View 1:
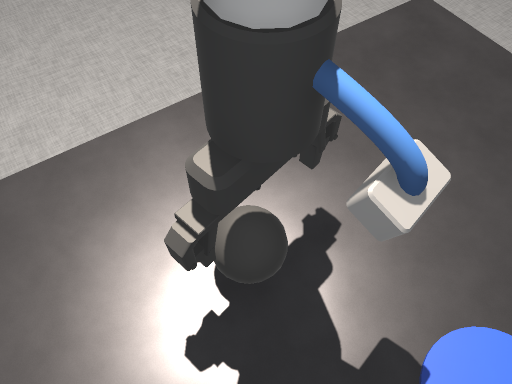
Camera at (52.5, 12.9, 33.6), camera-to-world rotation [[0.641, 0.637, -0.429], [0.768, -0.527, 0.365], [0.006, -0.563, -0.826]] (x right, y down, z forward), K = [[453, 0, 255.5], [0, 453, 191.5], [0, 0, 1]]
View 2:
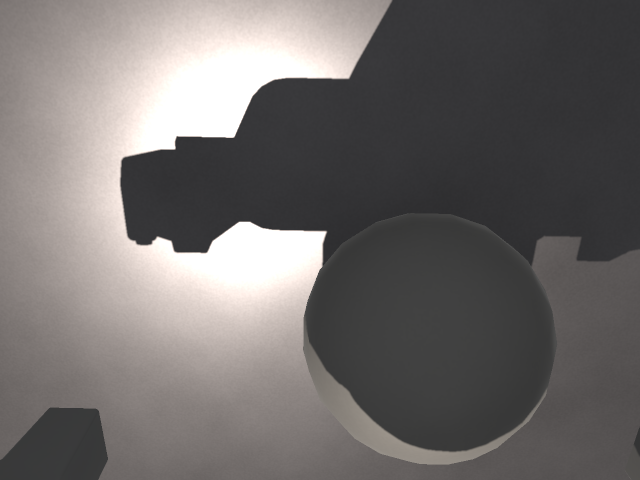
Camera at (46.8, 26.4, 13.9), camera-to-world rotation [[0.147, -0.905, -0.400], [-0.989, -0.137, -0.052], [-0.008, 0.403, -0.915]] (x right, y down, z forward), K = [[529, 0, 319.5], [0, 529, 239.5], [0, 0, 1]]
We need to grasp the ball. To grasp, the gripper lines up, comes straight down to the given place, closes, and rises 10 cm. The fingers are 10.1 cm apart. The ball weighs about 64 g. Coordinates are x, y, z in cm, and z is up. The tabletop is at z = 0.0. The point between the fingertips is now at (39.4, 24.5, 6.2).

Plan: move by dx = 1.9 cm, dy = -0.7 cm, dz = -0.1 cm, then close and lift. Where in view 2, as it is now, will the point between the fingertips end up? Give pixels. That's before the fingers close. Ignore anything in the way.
(427, 364)

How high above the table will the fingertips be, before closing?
6.1 cm

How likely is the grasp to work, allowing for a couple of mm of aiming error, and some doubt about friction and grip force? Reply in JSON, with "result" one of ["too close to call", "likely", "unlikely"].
{"result": "unlikely"}

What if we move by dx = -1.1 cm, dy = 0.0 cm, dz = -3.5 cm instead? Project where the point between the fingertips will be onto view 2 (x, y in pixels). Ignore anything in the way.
(350, 374)

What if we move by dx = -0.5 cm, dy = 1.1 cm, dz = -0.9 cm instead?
(307, 422)
